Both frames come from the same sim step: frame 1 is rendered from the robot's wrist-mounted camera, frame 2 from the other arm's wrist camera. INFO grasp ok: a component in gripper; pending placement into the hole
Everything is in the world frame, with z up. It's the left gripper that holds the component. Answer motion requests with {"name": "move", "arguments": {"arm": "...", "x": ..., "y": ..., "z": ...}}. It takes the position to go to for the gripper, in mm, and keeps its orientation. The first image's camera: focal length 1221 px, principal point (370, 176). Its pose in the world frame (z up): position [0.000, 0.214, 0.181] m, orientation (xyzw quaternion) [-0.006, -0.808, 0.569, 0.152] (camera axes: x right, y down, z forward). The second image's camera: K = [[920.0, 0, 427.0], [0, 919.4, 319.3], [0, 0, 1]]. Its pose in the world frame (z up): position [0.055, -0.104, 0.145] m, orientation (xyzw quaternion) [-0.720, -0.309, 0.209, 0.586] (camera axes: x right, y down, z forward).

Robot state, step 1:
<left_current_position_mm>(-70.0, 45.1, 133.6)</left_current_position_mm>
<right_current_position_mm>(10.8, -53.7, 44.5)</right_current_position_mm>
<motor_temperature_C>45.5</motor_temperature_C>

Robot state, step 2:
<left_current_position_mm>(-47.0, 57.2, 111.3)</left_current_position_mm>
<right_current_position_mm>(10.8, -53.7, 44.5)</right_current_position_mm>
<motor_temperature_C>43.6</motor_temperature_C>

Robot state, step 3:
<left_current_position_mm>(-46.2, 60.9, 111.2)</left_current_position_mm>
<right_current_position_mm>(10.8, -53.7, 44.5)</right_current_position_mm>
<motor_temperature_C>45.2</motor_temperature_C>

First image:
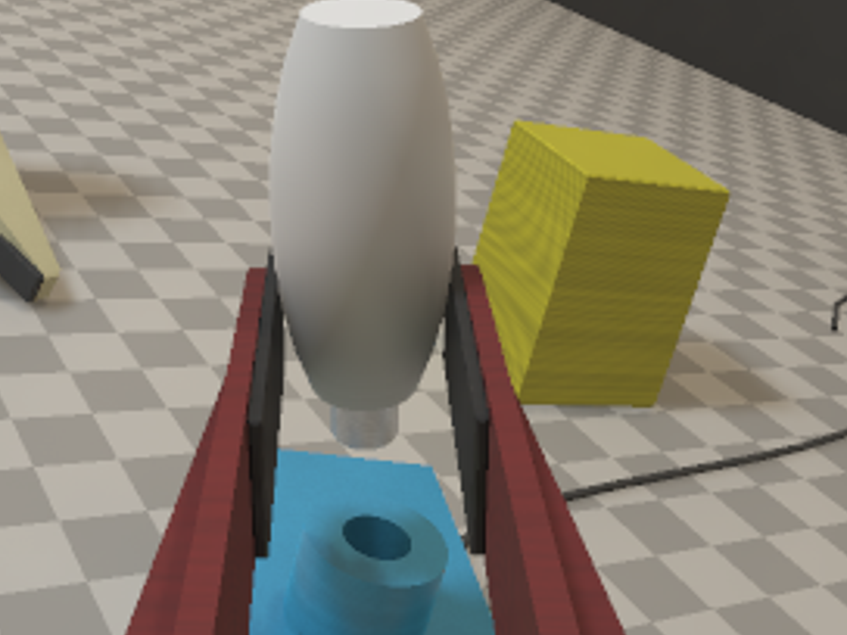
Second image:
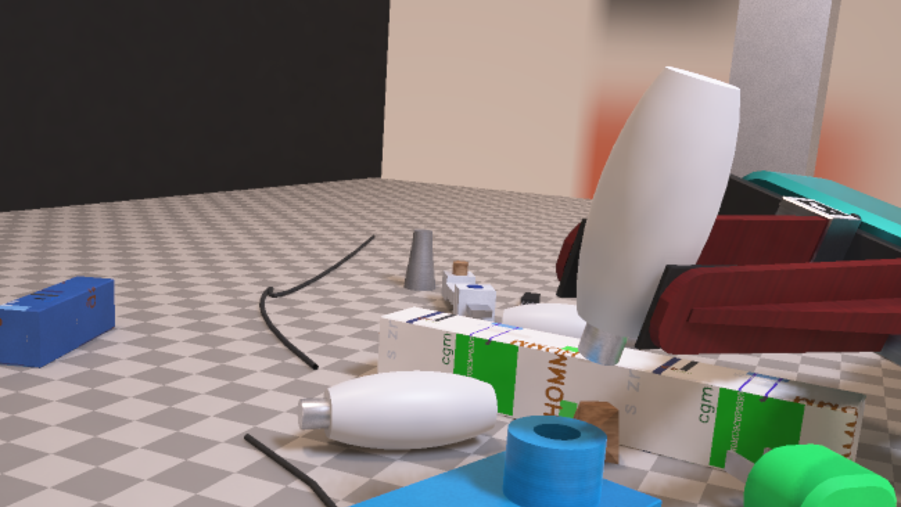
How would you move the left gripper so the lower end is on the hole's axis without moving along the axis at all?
{"name": "move", "arguments": {"arm": "left", "x": -53.3, "y": 58.6, "z": 111.2}}
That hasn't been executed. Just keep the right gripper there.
{"name": "move", "arguments": {"arm": "right", "x": 10.8, "y": -53.7, "z": 44.5}}
